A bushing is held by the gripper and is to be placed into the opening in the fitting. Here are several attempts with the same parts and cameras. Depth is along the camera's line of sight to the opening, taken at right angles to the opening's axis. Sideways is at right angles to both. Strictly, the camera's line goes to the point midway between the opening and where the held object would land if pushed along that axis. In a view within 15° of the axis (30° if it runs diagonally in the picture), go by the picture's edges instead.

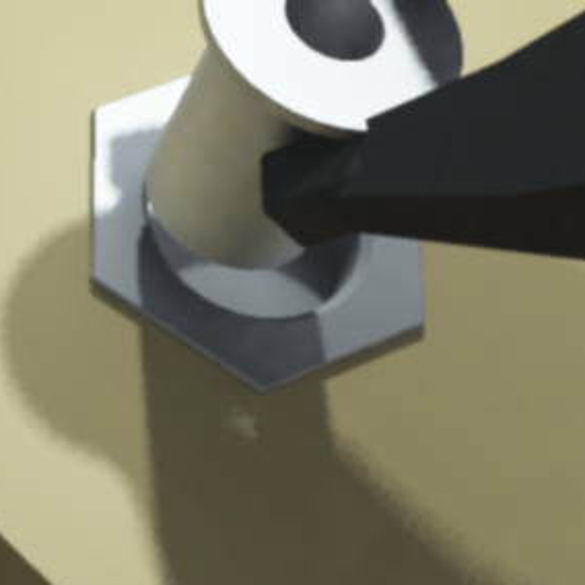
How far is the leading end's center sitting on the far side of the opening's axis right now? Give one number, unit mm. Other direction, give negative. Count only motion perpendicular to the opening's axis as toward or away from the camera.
-3.1
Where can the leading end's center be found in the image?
(231, 195)

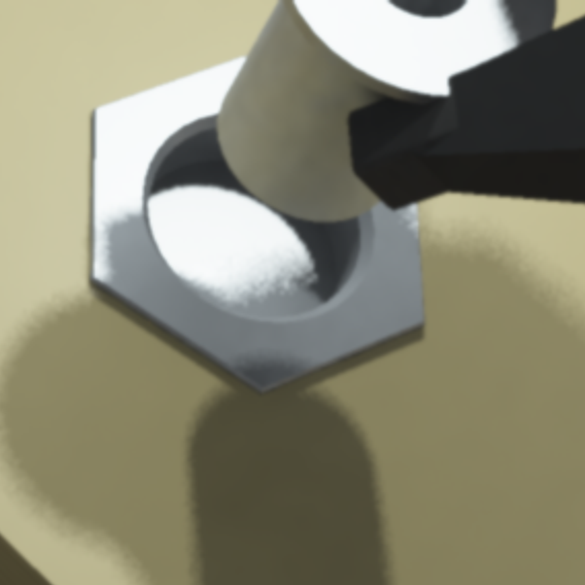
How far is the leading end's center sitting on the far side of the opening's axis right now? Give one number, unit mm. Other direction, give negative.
0.0
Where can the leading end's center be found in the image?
(308, 138)

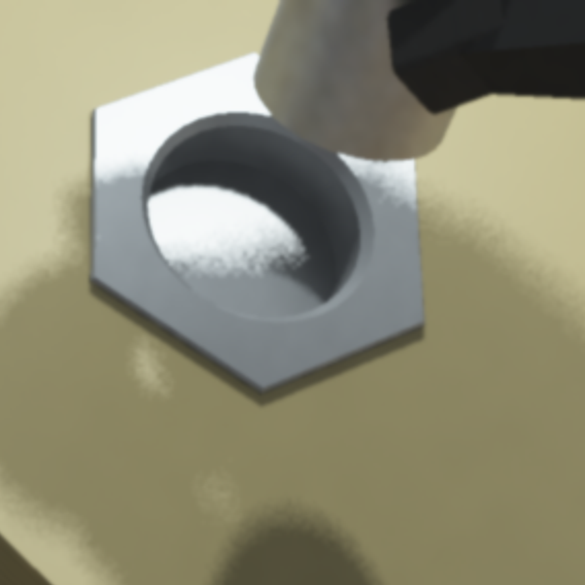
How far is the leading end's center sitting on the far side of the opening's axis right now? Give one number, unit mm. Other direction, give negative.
-2.0
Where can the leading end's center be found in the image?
(349, 101)

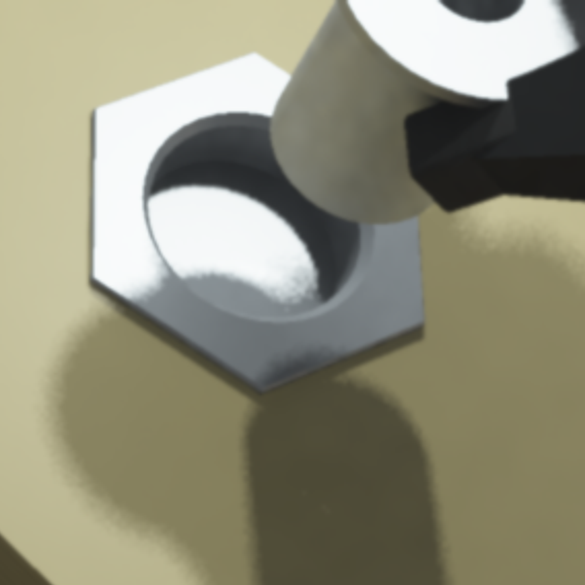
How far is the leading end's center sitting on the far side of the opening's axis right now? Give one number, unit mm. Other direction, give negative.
4.4
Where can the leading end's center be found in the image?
(361, 142)

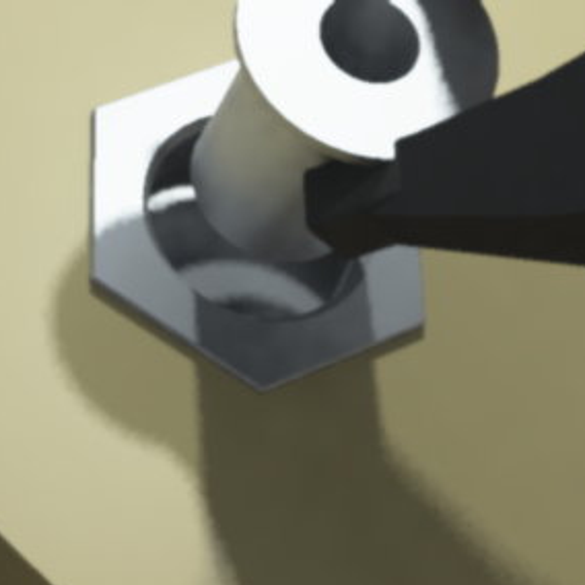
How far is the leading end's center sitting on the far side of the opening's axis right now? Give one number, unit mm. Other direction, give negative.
4.3
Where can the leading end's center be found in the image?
(277, 182)

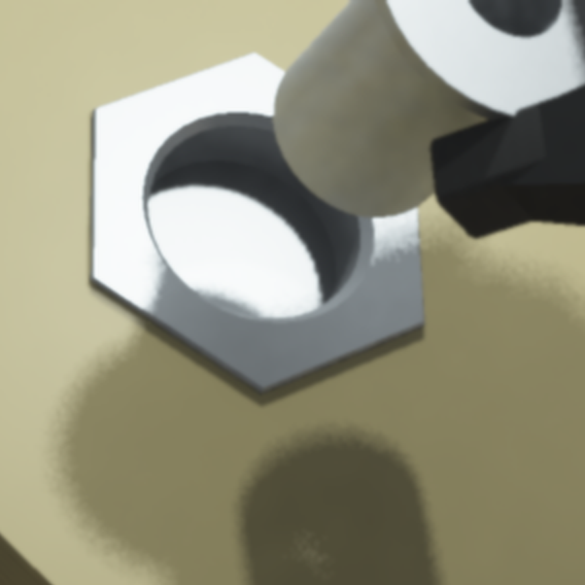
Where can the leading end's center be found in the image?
(360, 130)

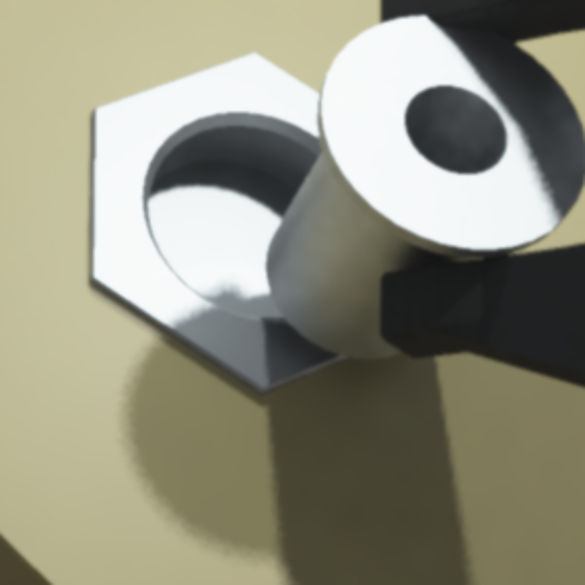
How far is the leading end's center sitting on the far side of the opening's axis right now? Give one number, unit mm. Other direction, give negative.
-2.2
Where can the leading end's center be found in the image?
(352, 278)

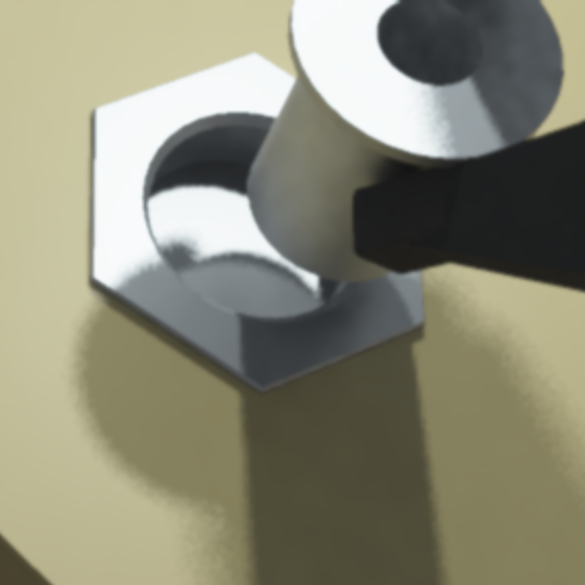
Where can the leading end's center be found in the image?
(336, 203)
